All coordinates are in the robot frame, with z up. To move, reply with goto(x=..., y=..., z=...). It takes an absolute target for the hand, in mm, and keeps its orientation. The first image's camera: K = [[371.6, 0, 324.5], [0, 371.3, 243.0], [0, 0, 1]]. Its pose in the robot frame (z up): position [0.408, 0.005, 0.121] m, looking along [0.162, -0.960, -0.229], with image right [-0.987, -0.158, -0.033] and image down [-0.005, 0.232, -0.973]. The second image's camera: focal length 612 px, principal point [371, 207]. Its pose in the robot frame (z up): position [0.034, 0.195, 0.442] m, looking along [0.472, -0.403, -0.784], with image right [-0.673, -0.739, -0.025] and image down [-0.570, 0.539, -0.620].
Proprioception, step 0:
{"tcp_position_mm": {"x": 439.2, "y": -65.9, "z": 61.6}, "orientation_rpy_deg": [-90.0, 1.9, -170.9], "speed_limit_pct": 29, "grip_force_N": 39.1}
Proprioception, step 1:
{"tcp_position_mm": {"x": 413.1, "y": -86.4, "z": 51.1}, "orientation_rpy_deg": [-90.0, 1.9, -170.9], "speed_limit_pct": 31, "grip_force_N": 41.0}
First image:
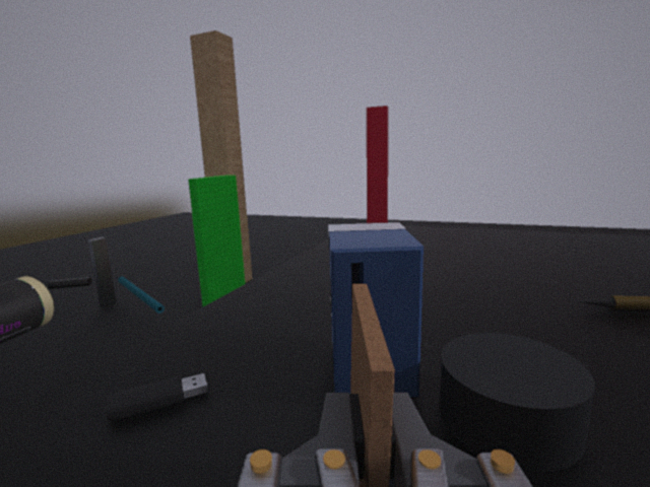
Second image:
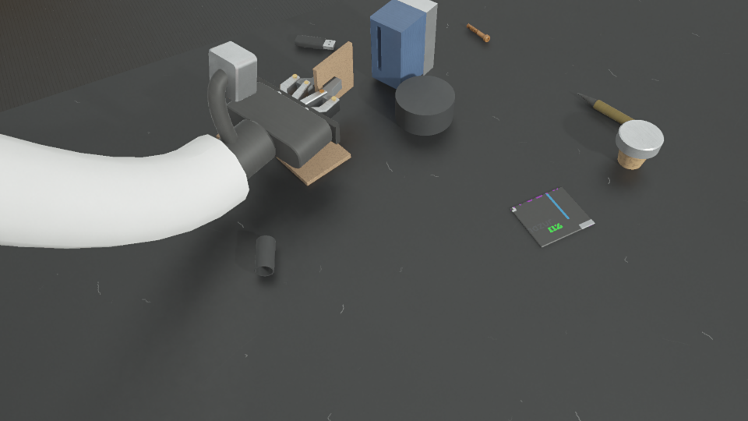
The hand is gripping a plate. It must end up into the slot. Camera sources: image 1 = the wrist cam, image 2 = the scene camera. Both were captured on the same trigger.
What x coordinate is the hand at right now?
413.1

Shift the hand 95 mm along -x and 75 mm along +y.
goto(x=318.1, y=-11.4, z=51.1)

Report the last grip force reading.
41.0 N
